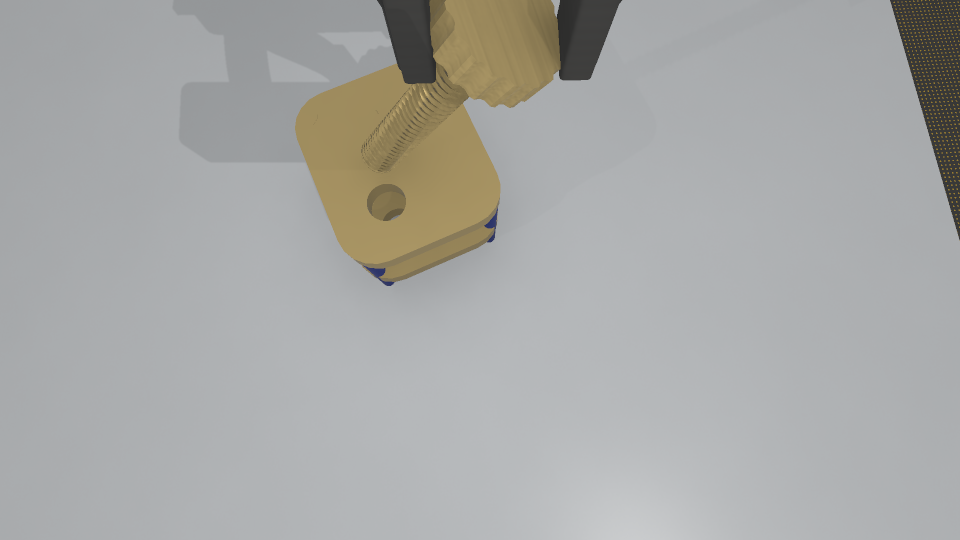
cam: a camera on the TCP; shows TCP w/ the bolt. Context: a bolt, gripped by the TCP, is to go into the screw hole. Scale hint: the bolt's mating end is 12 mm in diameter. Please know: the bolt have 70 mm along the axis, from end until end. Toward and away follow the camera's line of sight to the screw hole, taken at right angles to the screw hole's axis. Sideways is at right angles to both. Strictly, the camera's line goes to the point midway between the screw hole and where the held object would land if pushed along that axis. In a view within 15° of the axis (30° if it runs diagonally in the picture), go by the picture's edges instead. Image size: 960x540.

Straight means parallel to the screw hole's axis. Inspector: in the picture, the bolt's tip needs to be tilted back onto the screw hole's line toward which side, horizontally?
Right
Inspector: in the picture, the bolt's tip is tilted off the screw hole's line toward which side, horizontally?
Left
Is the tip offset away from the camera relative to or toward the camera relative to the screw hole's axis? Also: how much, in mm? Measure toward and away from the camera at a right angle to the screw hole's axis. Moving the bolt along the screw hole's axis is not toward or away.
Away, 12.9 mm
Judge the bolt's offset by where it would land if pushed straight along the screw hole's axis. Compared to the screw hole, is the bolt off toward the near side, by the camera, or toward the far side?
Toward the far side, 12.9 mm.
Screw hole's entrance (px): (386, 202)
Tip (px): (378, 156)
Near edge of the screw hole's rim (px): (394, 218)
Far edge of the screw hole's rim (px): (378, 185)
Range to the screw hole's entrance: 15.3 cm
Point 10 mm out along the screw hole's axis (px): (379, 190)
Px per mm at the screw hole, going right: 3.1
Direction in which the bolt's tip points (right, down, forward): [-0.54, 0.18, 0.82]
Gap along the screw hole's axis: 5.0 mm
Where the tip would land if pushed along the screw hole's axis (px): (381, 163)
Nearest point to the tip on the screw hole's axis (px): (383, 196)
